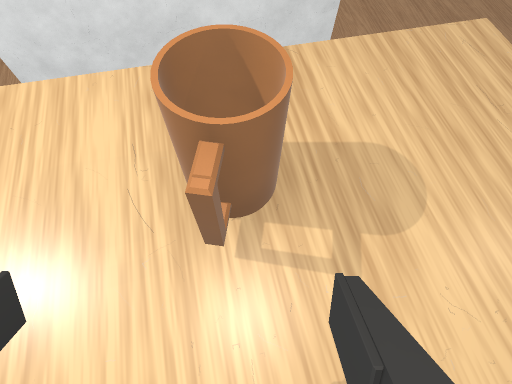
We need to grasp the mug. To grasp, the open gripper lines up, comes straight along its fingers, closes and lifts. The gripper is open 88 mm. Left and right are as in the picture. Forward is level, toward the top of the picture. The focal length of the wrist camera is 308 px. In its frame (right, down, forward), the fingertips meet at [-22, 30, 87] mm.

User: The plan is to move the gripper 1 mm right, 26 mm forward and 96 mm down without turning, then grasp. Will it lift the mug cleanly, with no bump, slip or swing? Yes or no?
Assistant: No

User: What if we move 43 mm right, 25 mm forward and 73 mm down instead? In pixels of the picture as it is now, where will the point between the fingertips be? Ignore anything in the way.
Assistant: [292, 271]

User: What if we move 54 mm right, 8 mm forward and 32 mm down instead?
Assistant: [334, 289]

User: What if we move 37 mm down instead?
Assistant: [196, 313]

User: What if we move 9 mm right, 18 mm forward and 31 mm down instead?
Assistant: [220, 263]

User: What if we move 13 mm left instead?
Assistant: [129, 297]

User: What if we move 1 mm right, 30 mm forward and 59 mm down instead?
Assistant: [211, 254]
